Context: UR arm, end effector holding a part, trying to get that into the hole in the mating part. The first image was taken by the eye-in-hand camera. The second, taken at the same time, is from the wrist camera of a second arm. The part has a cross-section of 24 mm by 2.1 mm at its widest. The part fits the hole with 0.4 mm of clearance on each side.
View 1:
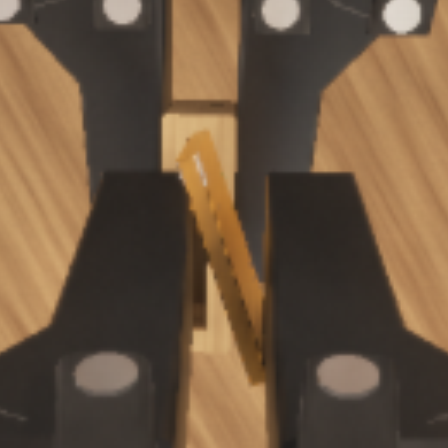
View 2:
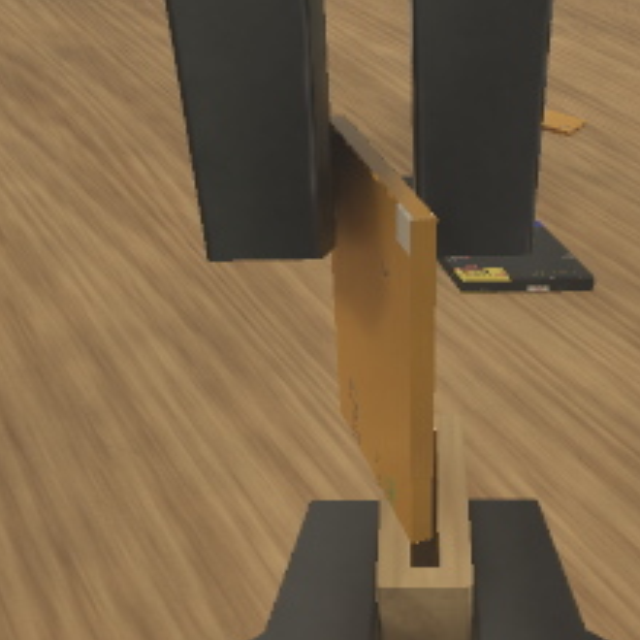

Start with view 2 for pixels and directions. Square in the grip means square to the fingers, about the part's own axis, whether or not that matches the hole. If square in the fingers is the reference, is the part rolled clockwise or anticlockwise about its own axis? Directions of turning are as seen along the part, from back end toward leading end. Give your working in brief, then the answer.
Across its leading end, its midline runs from (372, 473) to (391, 469)
Square in the fingers, that would run from (372, 471) to (392, 471)
So it's rolled about 18° anticlockwise
Answer: anticlockwise

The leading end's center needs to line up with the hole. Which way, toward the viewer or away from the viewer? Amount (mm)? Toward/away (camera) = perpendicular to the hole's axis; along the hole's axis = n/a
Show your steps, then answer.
Leading end at (382, 471), hole at (423, 491)
Gap along the axis ≈ 4.8 mm
Pushed straight in, it lands at (383, 507)
Its miss has a component of 15.2 px toward the viewer
Scale that way ≈ 5.55 px/mm
Offset = 15.2 / 5.55 = 2.7 mm
Answer: away, 2.7 mm

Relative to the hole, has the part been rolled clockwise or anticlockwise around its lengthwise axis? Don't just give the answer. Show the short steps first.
Across its leading end, its midline runs from (372, 473) to (391, 469)
Matched to the hole, that would run from (372, 471) to (392, 471)
So it's rolled about 20° anticlockwise
Answer: anticlockwise

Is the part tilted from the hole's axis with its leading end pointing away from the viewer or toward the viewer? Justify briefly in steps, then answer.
Leading end at (382, 471)
30 mm back along its center line: (375, 184)
If it were straight, that would be at (370, 181)
The difference has a component of 3.4 px toward the viewer
At about 4.24 px/mm, that's 3.4 / 4.24 = 0.8 mm
Its back end leans asin(0.8 / 30) = 2° that way, so its leading end points away from the viewer
Answer: away

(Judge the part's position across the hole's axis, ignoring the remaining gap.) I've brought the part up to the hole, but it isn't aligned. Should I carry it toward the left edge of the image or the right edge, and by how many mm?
The right edge, 4.4 mm

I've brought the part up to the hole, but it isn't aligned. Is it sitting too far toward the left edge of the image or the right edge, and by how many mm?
The left edge, 4.4 mm

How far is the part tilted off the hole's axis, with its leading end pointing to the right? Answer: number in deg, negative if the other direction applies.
-1

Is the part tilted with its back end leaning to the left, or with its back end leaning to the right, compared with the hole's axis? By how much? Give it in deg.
right, 1 degree
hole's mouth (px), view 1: (196, 236)
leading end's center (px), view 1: (230, 222)
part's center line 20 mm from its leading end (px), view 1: (226, 251)
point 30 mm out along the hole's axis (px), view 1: (187, 291)
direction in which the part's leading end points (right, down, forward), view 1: [0.01, -0.17, 0.98]
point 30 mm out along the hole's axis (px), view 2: (421, 222)
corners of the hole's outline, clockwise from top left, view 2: (410, 429), (435, 429), (439, 565), (409, 565)
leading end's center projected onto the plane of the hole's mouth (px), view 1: (230, 215)
